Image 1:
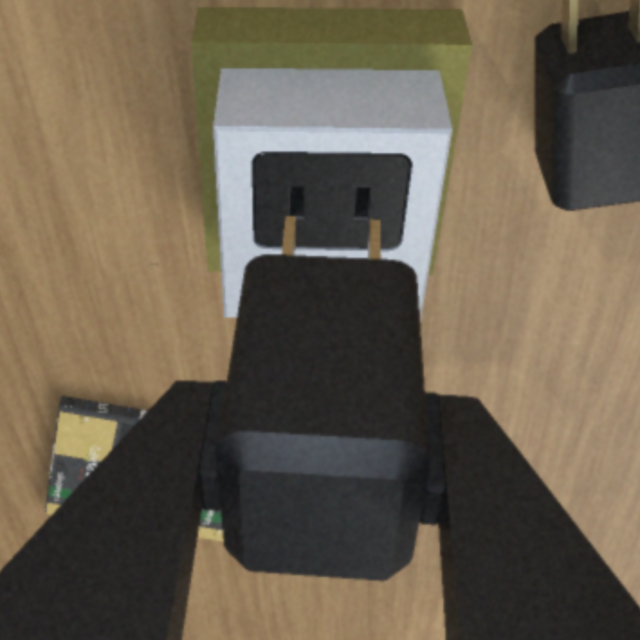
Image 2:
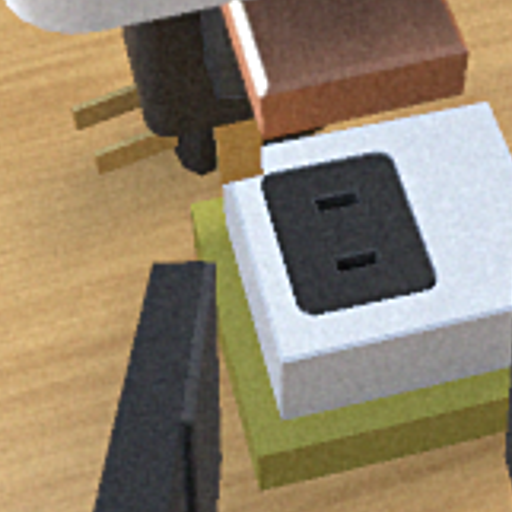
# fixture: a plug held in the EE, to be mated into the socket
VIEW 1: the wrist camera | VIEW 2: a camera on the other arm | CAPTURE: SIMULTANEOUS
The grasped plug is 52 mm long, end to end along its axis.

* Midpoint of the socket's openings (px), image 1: (329, 203)
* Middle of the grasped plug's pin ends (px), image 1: (332, 232)
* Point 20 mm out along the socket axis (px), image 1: (331, 273)
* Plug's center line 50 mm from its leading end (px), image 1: (319, 515)
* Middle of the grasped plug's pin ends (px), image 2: (231, 143)
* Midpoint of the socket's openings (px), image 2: (347, 229)
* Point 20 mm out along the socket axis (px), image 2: (351, 158)
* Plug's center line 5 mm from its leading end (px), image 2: (229, 123)
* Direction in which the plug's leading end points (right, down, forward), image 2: [-0.01, 0.54, 0.84]
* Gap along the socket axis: 31.5 mm
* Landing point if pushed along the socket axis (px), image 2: (237, 258)
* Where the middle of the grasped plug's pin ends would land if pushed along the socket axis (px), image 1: (328, 119)
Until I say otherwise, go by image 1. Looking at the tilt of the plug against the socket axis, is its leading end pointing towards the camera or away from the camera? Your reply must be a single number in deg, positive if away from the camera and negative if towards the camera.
2
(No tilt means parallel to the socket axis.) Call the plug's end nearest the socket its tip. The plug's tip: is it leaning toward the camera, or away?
away
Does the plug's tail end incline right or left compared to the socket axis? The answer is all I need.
Left
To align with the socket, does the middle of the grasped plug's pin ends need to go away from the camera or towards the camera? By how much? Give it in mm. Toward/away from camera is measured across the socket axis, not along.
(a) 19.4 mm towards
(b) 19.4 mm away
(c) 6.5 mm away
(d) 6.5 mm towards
b
